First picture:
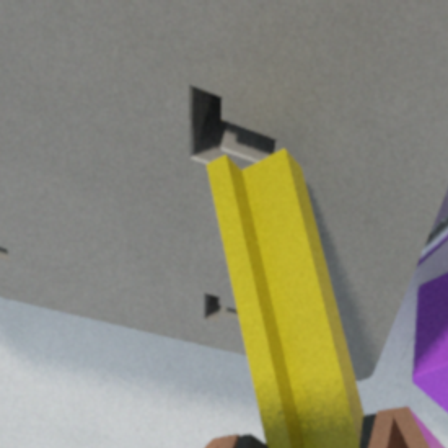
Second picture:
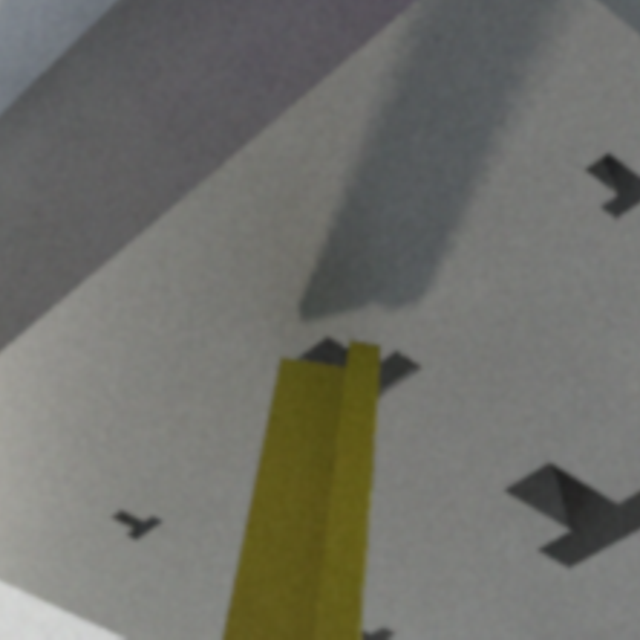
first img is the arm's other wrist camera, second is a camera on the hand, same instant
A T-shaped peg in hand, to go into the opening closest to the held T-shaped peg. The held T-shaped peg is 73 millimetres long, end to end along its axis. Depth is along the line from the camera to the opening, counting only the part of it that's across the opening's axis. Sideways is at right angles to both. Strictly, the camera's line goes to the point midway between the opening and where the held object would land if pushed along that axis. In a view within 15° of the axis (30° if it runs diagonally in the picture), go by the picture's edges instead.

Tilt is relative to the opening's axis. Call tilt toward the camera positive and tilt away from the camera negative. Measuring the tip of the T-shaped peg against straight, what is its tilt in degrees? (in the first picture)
+2°

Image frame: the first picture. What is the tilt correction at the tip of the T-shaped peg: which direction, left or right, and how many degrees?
Right, 20°

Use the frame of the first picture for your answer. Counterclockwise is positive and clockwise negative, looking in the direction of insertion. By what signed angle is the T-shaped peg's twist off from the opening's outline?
+42°

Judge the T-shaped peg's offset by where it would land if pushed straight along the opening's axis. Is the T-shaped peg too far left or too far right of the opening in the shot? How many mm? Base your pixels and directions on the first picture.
Right, 4.5 mm
